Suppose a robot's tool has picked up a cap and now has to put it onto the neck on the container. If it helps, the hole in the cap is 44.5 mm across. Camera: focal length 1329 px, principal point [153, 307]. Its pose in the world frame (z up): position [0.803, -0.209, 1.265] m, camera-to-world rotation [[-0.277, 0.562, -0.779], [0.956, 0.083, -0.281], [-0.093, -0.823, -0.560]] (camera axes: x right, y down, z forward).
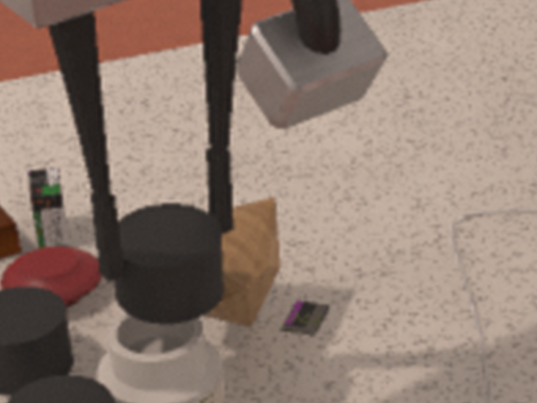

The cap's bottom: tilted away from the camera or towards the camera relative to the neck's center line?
away
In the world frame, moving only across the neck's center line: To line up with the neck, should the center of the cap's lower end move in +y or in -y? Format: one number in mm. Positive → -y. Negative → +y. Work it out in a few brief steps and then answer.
Move right ≈ -8.0 mm, along [-0.33, 0.94, 0.00]
Move away from the camera ≈ -9.7 mm, along [-0.94, -0.33, 0.00]
y: -8.0 × 0.94 + -9.7 × -0.33 = -4.3 mm
Answer: 4.3
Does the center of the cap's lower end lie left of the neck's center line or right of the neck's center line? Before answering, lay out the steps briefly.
Bottom at [169, 290], neck at [155, 330]
Gap along the axis ≈ 13.6 mm
Pushed straight on, it lands at [172, 316]
Its miss has a component of 18.2 px right
Scale that way ≈ 2.27 px/mm
Offset = 18.2 / 2.27 = 8.0 mm
Answer: right
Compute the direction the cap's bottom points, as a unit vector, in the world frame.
[-0.05, -0.04, -1.00]
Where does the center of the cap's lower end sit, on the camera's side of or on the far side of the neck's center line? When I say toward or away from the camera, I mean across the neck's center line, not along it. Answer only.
far side
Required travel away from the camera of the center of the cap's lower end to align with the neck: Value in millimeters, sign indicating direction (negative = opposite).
-9.7
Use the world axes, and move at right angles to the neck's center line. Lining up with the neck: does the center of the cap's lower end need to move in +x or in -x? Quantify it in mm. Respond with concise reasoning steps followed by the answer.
Move right ≈ -8.0 mm, along [-0.33, 0.94, 0.00]
Move away from the camera ≈ -9.7 mm, along [-0.94, -0.33, 0.00]
x: -8.0 × -0.33 + -9.7 × -0.94 = 11.8 mm
Answer: +x, 11.8 mm
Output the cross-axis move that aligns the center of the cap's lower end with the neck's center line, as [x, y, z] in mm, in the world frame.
[11.8, -4.4, 0.0]
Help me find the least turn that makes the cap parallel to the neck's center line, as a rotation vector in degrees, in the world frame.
[2, -3, 0]
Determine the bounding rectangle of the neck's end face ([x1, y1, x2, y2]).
[109, 304, 201, 358]
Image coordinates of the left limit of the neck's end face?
[109, 335]
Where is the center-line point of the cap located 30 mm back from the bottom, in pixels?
[165, 234]
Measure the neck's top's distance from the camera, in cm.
58.2 cm
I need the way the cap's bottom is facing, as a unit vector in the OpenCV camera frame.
[0.07, 0.79, 0.61]
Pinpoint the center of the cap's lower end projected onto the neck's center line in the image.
[152, 305]
